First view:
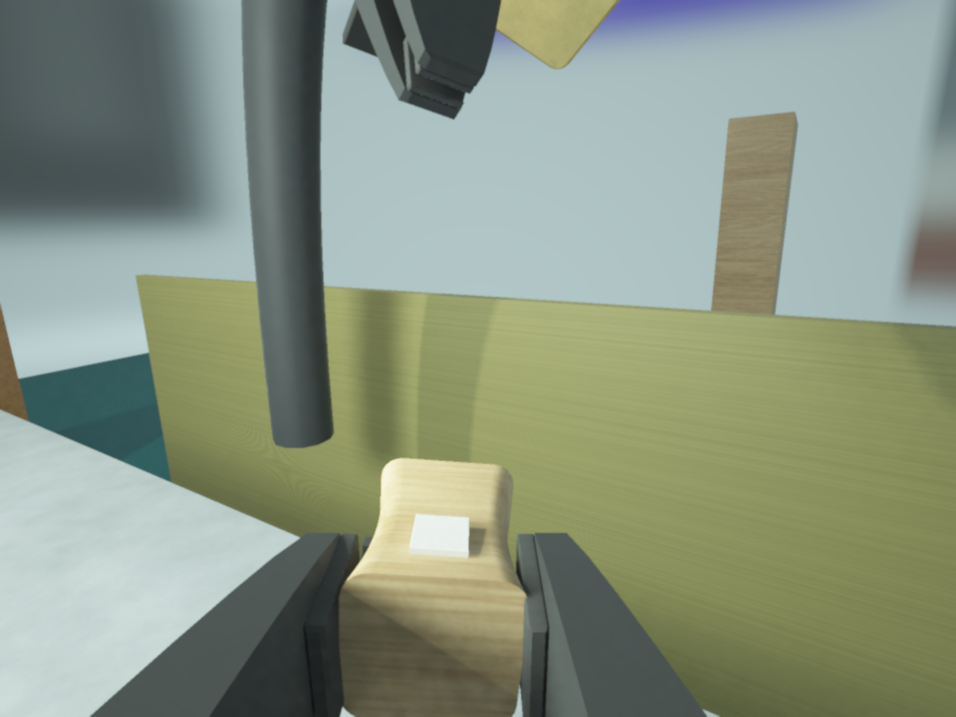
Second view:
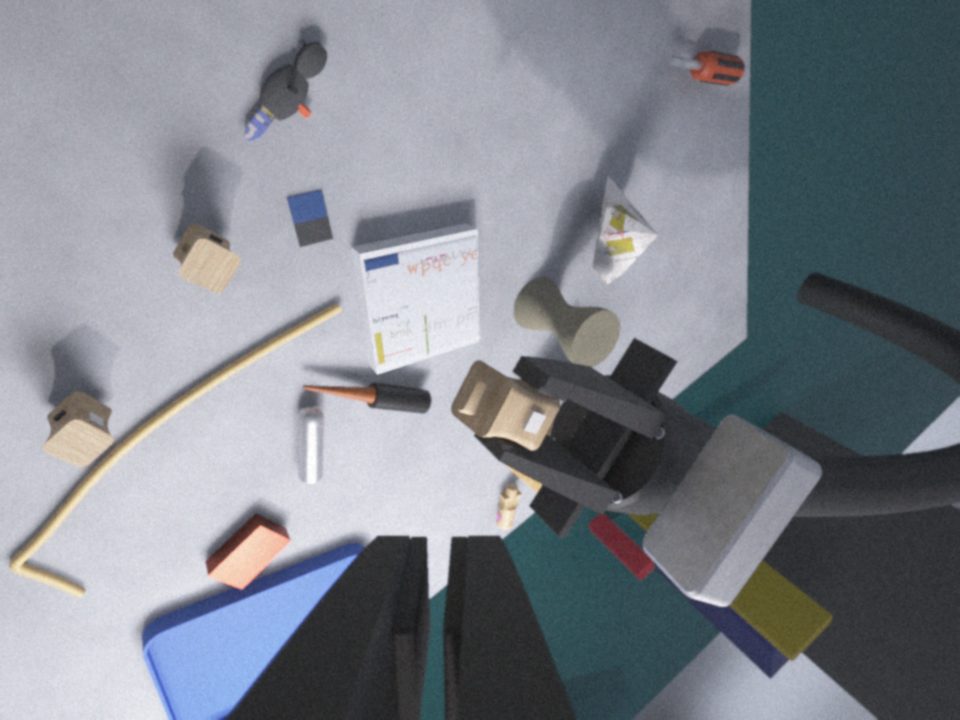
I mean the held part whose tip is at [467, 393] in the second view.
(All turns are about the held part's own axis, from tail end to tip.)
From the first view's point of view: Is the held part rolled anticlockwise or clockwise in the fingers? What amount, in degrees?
4 degrees clockwise
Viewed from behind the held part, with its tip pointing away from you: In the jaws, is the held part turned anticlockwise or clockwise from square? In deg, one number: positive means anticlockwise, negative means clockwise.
-4
